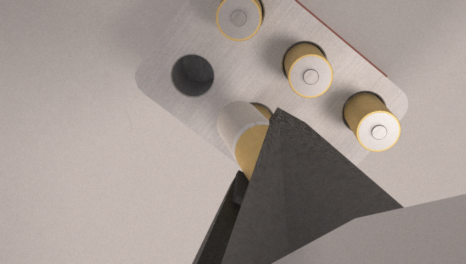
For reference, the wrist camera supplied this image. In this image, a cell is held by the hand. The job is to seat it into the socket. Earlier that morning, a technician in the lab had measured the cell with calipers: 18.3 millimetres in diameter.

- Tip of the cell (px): [238, 122]
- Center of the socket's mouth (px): [192, 76]
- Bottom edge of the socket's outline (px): [193, 96]
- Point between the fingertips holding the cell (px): [266, 152]
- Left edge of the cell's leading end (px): [216, 123]
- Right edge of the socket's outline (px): [213, 76]
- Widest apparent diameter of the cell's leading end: 45 px
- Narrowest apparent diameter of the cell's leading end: 41 px
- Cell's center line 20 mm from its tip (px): [250, 137]
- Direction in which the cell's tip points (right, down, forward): [-0.21, -0.31, 0.93]
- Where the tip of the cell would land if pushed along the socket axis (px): [241, 100]
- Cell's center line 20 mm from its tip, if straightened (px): [235, 137]
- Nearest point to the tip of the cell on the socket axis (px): [181, 93]

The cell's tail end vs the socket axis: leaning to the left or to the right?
Right

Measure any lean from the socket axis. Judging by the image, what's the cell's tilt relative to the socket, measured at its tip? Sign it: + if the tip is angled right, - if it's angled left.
-16°

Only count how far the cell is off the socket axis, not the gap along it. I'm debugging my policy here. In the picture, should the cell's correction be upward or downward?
Upward

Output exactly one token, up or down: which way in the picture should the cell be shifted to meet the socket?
up
